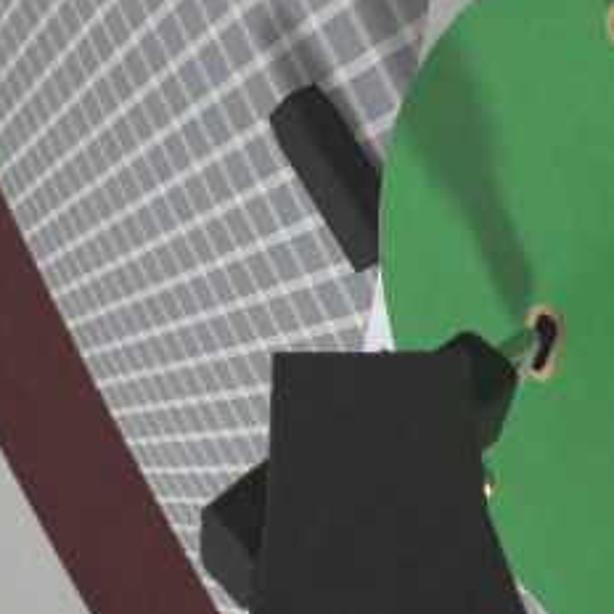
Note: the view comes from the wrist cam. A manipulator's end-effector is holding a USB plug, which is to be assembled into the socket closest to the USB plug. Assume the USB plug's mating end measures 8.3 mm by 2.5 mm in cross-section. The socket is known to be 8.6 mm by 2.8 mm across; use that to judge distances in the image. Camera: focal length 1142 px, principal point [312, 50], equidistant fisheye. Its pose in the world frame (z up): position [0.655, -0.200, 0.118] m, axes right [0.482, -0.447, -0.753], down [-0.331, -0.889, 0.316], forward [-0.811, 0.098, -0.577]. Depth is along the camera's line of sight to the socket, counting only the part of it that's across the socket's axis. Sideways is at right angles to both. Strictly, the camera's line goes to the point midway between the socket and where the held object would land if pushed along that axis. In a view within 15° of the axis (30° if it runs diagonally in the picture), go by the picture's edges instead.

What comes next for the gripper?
It's lined up and straight, so guide it straight in.
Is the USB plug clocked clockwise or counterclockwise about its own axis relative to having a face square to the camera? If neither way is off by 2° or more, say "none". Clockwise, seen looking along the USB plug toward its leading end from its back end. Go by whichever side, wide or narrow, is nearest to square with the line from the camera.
counterclockwise
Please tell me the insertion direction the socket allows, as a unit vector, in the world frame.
[0.00, 0.00, -1.00]
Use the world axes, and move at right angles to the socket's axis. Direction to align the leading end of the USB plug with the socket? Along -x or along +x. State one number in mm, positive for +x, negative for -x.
0.1
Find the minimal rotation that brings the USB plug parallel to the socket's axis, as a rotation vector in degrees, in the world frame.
[0, 0, 0]
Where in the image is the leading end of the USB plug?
[526, 352]
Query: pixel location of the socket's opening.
[540, 343]
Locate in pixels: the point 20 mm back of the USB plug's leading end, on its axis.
[391, 449]
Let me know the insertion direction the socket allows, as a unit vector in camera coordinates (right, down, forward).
[0.75, -0.32, 0.58]
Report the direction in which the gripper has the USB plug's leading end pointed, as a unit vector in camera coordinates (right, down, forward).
[0.75, -0.32, 0.58]
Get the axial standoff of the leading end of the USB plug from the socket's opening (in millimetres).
2.3
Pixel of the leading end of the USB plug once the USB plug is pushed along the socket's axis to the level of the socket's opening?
[540, 342]
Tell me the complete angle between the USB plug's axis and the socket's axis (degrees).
0
